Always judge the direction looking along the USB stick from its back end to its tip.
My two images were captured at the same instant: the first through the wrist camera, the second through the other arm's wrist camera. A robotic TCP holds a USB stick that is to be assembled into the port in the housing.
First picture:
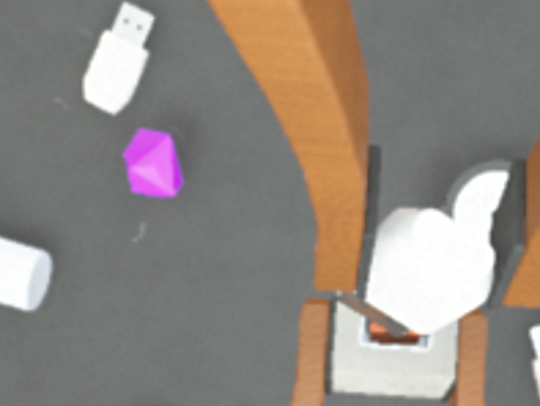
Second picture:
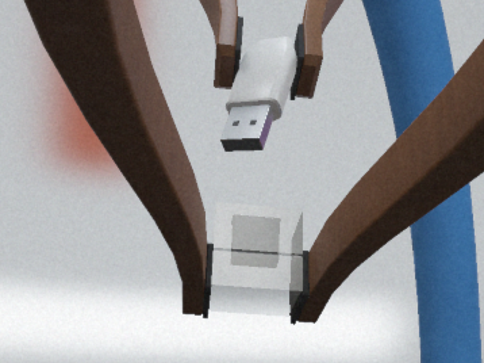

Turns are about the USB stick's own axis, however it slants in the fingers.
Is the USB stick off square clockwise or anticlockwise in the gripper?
clockwise
